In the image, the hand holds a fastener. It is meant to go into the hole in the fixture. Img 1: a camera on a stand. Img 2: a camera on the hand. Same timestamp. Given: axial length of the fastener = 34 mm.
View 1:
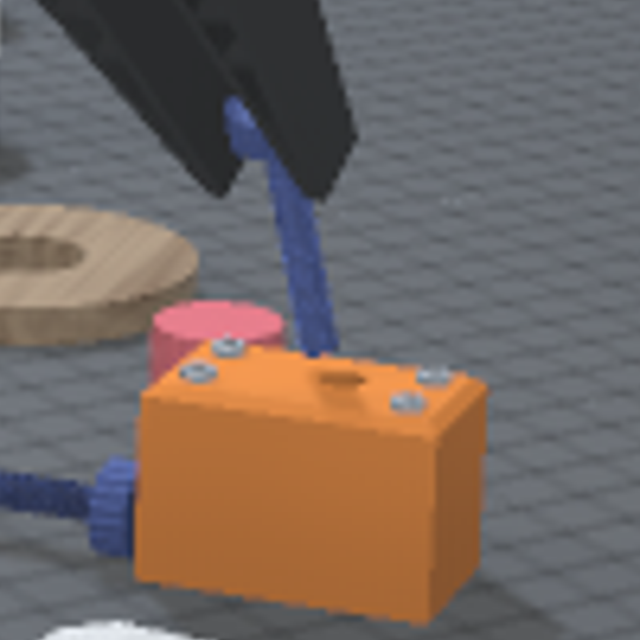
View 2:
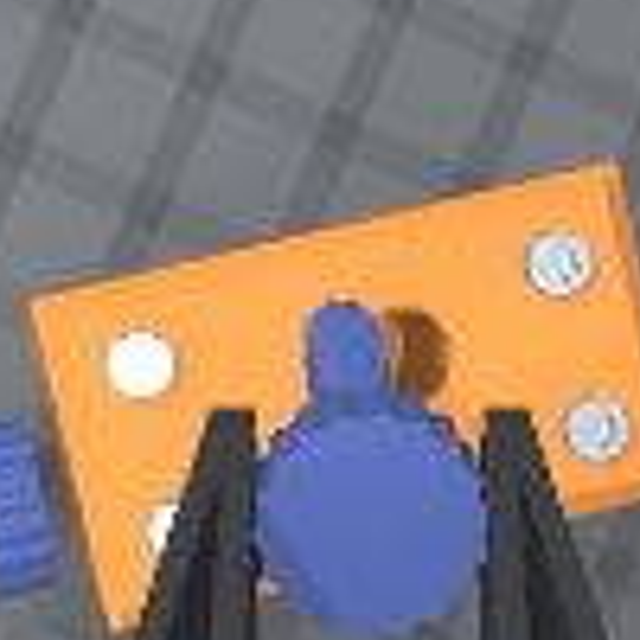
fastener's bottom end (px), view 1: [319, 348]
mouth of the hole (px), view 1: [343, 378]
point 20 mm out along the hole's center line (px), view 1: [351, 221]
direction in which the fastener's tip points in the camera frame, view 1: [0.13, 0.90, 0.42]
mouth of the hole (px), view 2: [406, 356]
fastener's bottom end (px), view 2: [342, 336]
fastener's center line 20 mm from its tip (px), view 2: [358, 439]
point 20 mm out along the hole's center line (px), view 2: [460, 365]
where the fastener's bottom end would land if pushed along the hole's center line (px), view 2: [336, 335]
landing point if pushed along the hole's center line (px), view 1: [319, 368]

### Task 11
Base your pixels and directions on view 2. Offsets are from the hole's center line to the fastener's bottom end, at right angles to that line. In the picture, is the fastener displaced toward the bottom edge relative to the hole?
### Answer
No

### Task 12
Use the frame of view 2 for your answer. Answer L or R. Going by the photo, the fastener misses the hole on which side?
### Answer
L

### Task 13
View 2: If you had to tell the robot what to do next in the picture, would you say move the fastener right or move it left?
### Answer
I'd say move it right.

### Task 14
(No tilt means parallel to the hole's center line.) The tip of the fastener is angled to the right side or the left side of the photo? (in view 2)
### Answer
It is angled to the right side.

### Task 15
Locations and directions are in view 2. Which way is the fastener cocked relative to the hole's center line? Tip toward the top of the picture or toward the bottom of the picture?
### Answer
up

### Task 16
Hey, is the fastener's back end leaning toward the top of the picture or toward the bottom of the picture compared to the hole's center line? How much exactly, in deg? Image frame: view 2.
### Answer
15 deg down

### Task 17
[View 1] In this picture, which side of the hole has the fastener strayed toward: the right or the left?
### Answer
It has strayed toward the left.
